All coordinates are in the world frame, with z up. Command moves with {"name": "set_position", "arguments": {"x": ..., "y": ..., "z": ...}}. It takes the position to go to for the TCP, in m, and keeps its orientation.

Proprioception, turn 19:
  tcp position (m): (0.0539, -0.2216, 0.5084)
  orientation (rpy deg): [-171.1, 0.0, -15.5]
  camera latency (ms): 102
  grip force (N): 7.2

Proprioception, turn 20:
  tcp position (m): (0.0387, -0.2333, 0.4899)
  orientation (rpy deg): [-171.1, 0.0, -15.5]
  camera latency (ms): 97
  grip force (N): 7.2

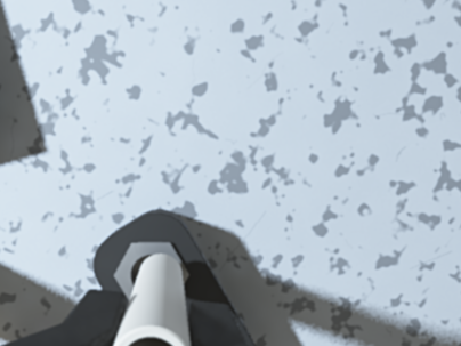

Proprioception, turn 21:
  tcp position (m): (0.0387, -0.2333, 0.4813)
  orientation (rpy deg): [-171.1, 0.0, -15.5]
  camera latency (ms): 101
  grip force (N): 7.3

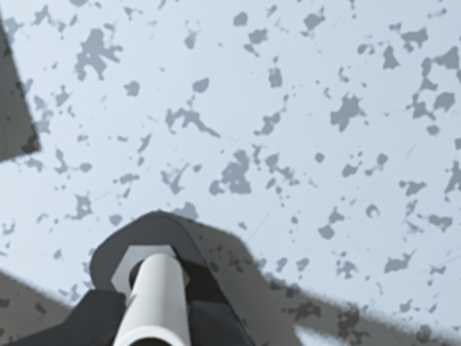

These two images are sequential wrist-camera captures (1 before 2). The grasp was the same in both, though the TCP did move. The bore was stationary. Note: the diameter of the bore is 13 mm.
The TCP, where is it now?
(0.0387, -0.2333, 0.4813)

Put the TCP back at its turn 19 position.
{"name": "set_position", "arguments": {"x": 0.0539, "y": -0.2216, "z": 0.5084}}
